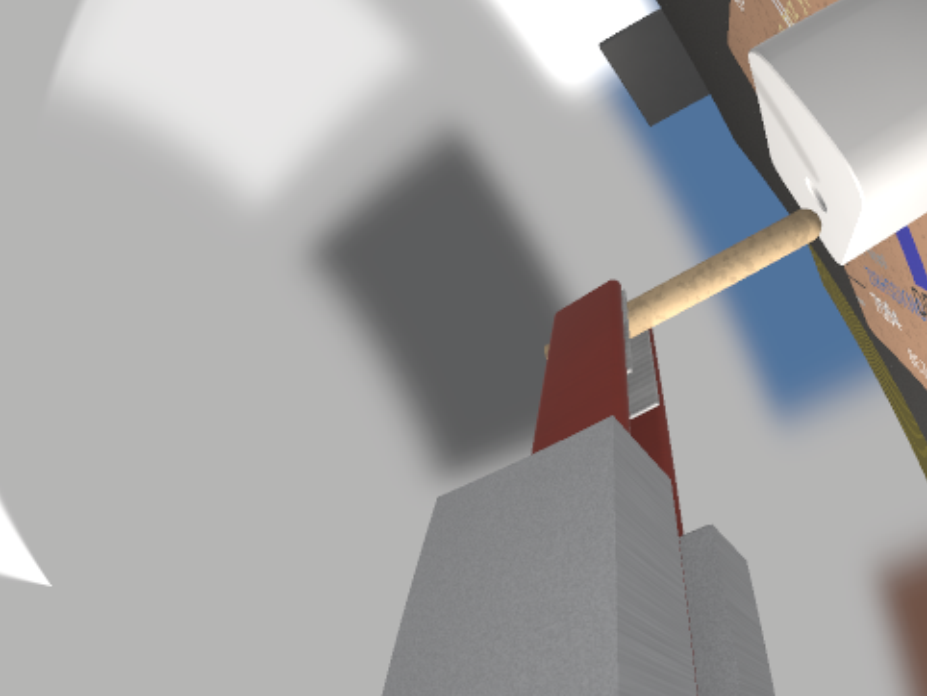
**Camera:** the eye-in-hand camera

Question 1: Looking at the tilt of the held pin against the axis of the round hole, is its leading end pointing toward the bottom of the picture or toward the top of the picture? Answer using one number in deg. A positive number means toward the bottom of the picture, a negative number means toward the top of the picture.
3

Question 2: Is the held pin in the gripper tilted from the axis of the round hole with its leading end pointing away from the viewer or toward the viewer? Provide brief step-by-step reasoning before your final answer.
Leading end at (818, 218)
50 mm back along its center line: (640, 314)
If it were straight, that would be at (648, 319)
The difference has a component of 5.9 px toward the viewer
At about 0.93 px/mm, that's 5.9 / 0.93 = 6.3 mm
Its tail end leans asin(6.3 / 50) = 7° that way, so its leading end points away from the viewer
Answer: Away

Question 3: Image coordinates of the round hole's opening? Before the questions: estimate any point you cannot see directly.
(816, 195)

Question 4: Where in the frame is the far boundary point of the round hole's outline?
(813, 197)

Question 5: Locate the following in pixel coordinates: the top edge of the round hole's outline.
(806, 179)

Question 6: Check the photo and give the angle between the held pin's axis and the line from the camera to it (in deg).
73°

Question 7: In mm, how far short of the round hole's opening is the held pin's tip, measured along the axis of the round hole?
4.4 mm

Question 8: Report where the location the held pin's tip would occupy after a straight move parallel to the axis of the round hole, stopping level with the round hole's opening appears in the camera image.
(833, 209)

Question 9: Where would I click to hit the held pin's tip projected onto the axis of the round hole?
(802, 203)
